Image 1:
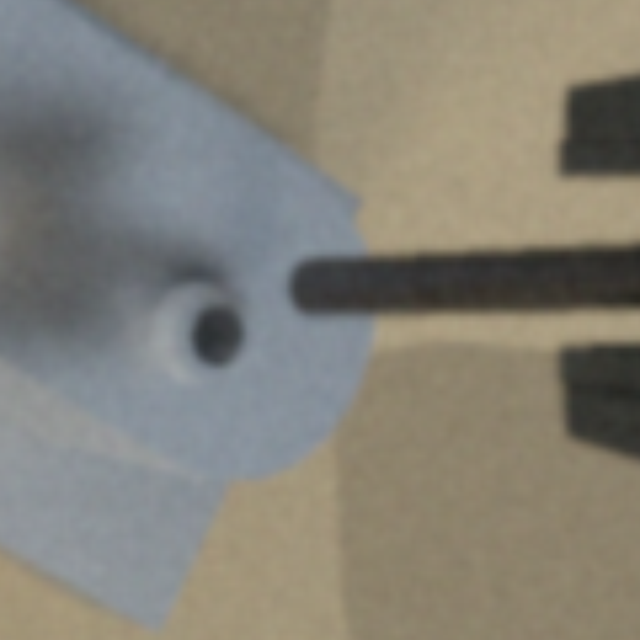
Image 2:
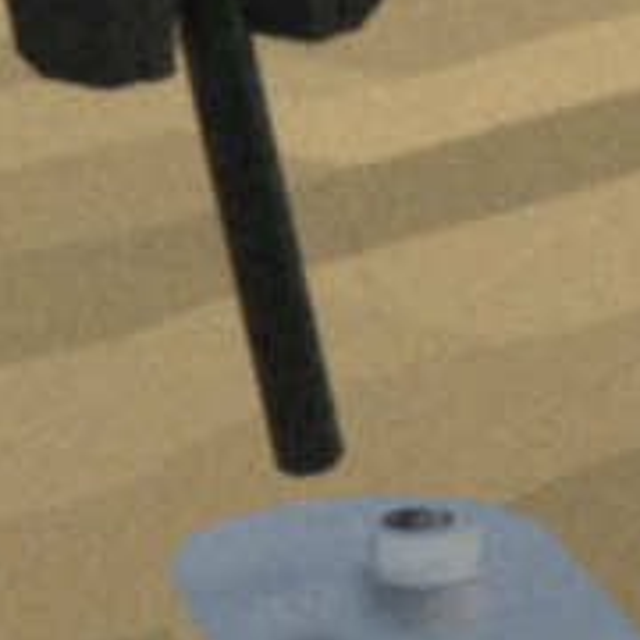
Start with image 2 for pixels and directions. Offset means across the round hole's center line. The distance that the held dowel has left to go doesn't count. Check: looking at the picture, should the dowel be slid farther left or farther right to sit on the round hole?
Farther right
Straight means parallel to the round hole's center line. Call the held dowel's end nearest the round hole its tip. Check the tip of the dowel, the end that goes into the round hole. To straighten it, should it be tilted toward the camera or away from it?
Away from it
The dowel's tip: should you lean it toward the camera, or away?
away
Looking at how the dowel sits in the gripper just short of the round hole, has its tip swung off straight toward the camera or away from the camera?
Its tip has swung 4° toward the camera.
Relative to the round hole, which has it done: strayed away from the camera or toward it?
away
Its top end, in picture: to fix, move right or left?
right
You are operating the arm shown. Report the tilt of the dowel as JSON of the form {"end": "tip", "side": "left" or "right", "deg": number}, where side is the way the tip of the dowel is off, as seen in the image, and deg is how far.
{"end": "tip", "side": "right", "deg": 9}
